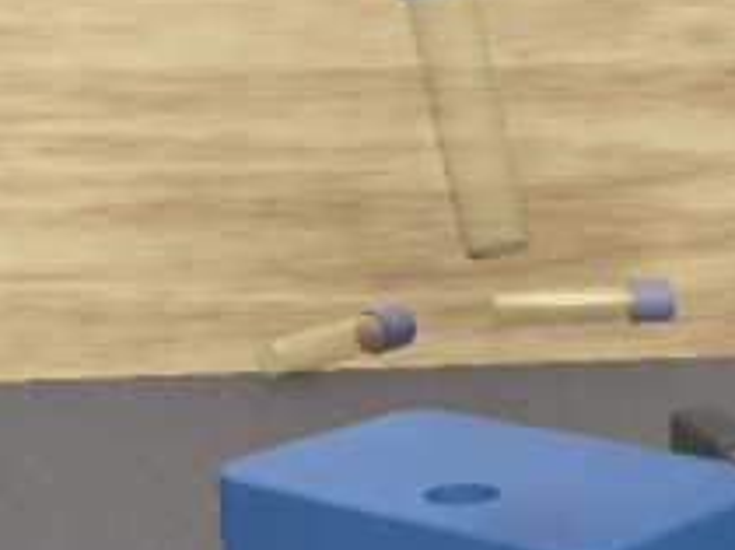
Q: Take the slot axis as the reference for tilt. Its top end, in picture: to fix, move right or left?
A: right

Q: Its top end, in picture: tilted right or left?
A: left

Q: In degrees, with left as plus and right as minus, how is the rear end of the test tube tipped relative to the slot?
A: +11°

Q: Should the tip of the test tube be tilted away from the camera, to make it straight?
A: No

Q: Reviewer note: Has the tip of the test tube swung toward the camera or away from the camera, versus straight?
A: The tip has swung 4° away from the camera.

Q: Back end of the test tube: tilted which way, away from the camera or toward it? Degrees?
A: Toward the camera, 4°

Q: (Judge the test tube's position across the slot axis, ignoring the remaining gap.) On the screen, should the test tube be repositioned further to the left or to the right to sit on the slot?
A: It should be repositioned further to the left.
